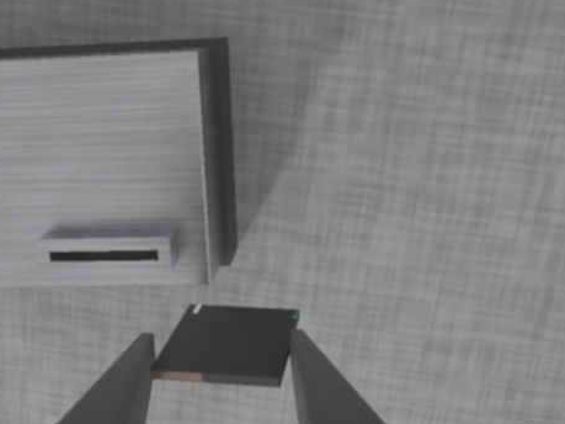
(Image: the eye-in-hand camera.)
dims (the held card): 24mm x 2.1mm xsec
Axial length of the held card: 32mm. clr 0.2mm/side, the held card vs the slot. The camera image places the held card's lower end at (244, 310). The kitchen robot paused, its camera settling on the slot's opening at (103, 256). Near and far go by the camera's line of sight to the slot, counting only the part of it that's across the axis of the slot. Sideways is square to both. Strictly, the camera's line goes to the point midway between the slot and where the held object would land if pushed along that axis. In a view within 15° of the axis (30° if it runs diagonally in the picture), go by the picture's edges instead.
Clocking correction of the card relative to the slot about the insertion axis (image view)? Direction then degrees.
CCW 2 deg
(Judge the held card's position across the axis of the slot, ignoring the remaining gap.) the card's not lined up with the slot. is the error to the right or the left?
to the right
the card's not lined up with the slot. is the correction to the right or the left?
to the left
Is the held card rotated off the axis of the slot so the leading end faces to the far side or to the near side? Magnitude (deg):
4 degrees to the near side
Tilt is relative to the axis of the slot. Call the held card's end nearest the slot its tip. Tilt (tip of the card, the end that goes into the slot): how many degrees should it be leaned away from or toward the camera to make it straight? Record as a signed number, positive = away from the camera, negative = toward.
4°
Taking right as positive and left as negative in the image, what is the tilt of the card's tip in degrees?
2°
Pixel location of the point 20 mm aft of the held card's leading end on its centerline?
(226, 350)
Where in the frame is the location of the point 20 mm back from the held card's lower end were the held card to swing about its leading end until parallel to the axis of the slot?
(234, 346)
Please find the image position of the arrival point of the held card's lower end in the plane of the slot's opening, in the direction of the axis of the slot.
(244, 309)
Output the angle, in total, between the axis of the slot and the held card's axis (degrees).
5
